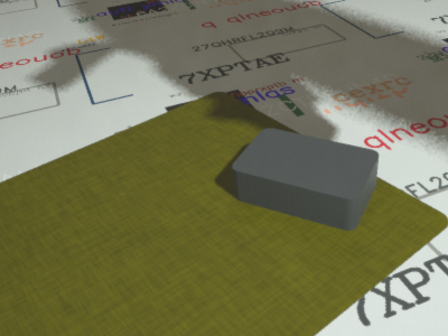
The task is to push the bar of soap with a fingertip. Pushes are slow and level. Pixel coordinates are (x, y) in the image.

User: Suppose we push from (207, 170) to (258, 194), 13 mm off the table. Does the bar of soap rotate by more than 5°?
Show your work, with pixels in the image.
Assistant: In the image, it goes mostly right.
The center of mass is at (305, 175).
The push's line passes below the center of mass.
Pushing right, below the center of mass, turns it counterclockwise.
Answer: Yes.
